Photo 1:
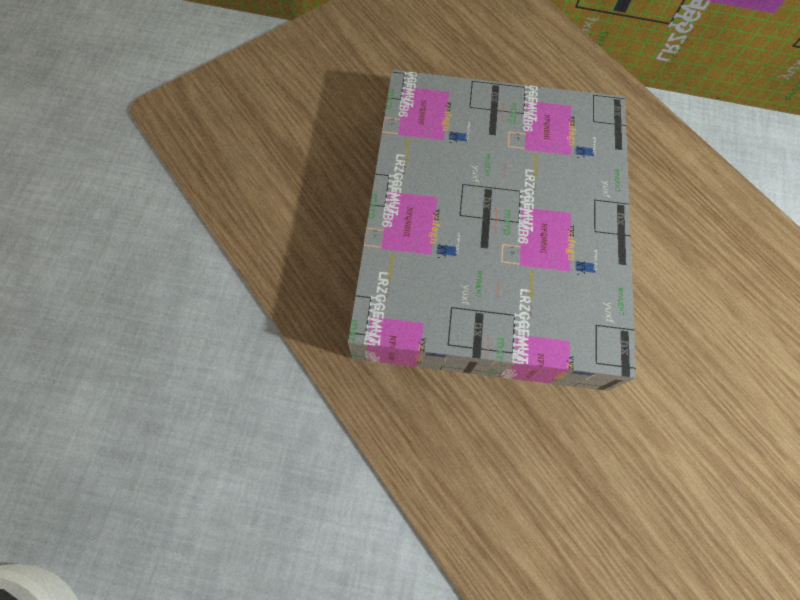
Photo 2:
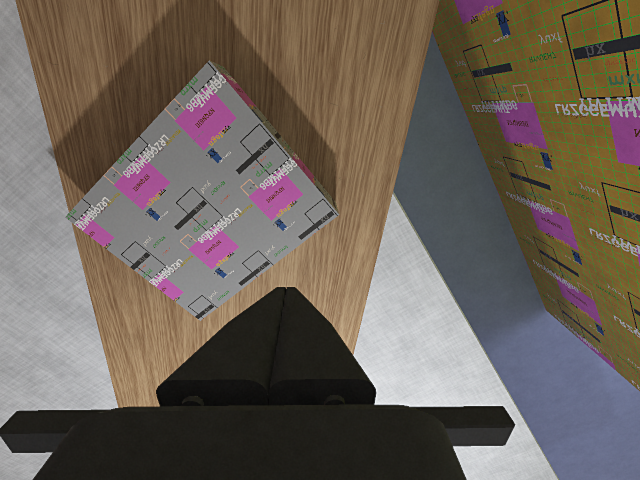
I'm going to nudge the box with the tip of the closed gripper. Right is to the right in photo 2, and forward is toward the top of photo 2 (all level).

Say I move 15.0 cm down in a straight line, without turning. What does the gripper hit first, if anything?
The box
